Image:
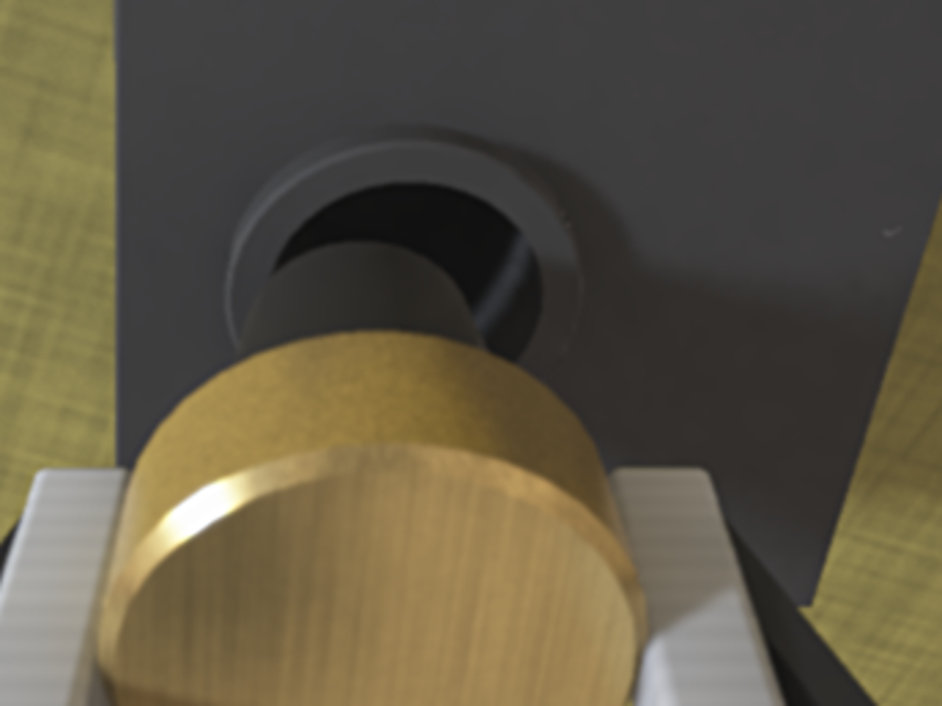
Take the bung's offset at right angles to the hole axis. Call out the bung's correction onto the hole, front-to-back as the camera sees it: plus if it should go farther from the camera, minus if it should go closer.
-0.8 mm
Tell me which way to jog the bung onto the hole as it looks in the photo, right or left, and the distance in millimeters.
Right, 4.2 millimeters
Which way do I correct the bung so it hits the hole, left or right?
right
